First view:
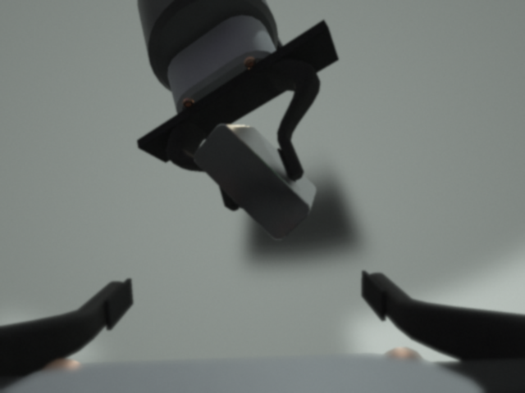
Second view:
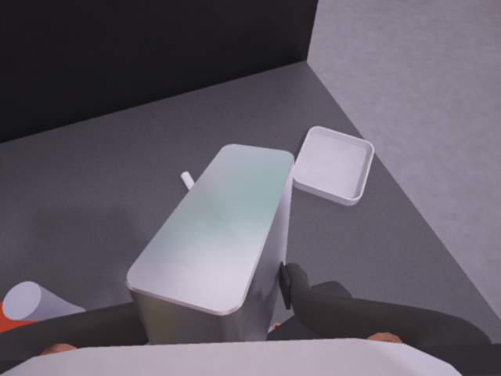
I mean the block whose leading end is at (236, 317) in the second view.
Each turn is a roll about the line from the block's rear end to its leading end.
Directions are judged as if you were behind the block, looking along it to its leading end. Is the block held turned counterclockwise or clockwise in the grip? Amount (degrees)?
Clockwise, 19°

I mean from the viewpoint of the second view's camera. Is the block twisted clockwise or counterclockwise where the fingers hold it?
Clockwise

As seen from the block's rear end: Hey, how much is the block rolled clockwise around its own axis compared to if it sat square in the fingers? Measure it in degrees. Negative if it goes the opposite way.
19

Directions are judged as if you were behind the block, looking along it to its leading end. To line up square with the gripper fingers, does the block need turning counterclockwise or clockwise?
Counterclockwise
